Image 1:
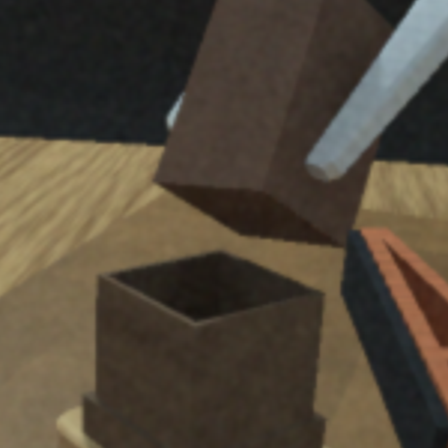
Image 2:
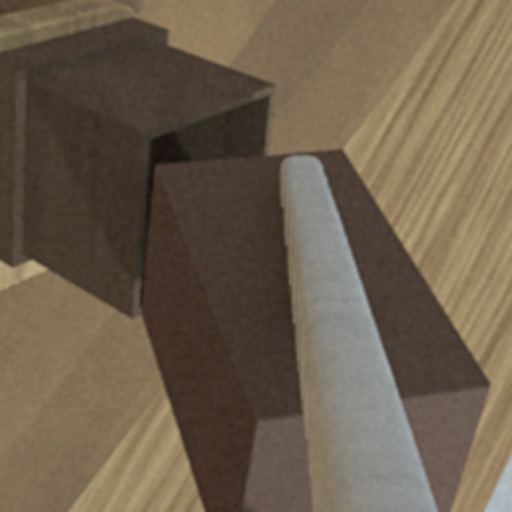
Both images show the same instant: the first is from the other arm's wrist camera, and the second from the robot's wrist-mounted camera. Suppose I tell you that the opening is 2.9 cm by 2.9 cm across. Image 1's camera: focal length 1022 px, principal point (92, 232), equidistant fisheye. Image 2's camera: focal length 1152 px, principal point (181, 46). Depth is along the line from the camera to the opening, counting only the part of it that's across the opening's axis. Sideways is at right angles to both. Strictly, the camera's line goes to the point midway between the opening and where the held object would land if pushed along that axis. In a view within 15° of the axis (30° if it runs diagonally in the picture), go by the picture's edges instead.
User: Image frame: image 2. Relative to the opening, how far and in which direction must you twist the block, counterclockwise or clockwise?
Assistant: Twist it 5° clockwise.
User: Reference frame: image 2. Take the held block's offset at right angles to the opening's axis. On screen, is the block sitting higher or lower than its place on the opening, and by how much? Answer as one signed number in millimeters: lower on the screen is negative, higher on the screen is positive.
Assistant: -2.6 mm
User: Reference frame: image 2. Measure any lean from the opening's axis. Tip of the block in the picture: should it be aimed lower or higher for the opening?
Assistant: lower
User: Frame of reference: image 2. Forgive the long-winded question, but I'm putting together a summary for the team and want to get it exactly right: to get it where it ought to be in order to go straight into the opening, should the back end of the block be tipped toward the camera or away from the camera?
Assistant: Away
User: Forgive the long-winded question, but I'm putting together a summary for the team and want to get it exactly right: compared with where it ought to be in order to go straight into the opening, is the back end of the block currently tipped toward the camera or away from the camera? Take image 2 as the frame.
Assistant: Toward
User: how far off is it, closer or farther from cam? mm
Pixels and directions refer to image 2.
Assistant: closer, 7.5 mm
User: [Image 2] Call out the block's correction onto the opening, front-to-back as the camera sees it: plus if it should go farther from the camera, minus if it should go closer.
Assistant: +7.5 mm
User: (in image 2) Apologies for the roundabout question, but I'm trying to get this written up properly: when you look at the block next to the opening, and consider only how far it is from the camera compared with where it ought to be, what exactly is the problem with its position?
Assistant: It's too close to the camera
